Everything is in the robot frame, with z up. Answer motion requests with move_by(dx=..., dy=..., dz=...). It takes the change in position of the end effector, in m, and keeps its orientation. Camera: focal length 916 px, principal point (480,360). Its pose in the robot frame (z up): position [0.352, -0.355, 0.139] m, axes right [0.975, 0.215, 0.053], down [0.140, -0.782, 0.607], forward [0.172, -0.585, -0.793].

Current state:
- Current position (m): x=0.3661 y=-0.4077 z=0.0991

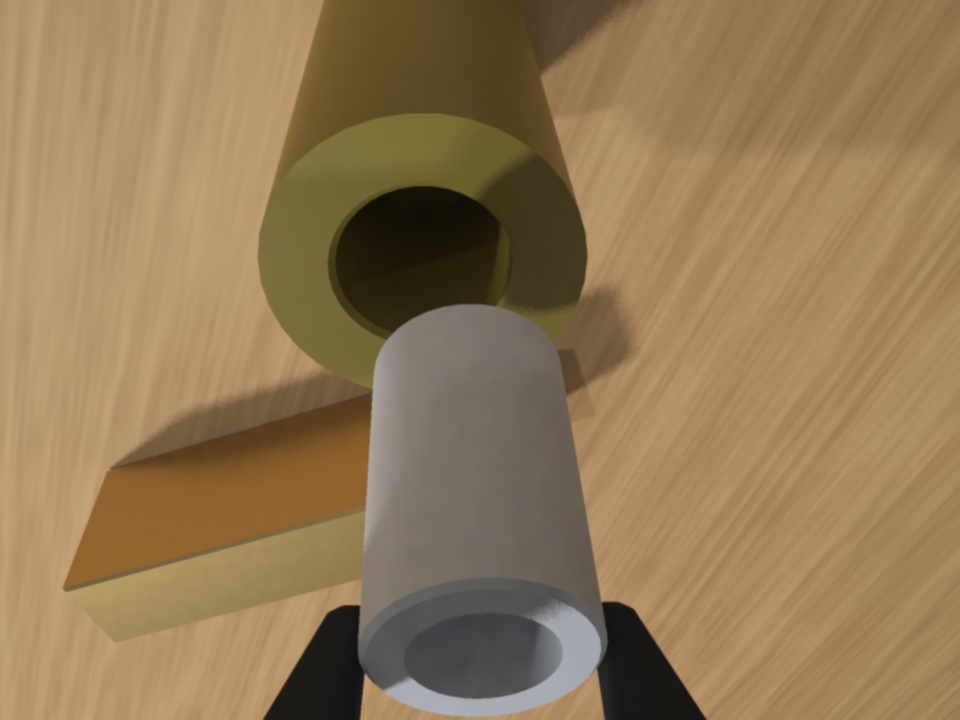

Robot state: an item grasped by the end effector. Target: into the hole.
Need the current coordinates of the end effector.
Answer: x=0.3661 y=-0.4077 z=0.0991

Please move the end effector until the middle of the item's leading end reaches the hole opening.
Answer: move_by(dx=-0.0043, dy=0.0027, dz=-0.0123)
